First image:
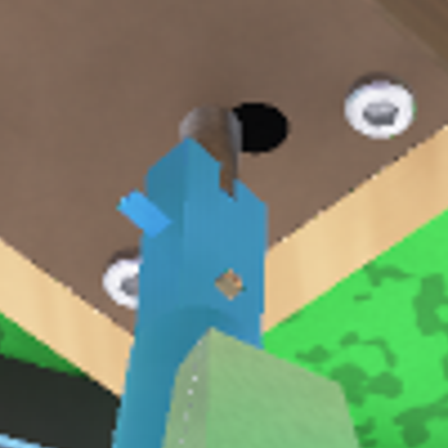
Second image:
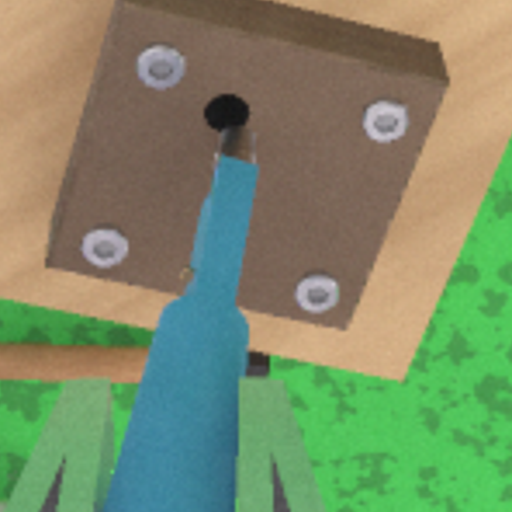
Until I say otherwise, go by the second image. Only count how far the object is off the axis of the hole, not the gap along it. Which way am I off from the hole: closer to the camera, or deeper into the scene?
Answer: Deeper into the scene.

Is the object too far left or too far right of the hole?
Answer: right

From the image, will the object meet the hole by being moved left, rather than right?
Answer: Yes

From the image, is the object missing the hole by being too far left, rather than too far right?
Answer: No

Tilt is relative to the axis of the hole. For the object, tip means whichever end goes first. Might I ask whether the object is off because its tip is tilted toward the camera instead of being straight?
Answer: Yes

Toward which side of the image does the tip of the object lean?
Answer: Right
